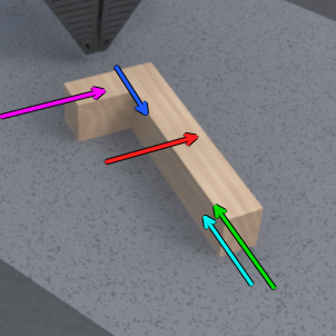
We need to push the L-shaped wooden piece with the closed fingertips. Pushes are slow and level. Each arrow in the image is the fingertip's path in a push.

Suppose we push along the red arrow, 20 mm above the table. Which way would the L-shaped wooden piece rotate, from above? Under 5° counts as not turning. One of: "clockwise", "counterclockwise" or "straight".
counterclockwise
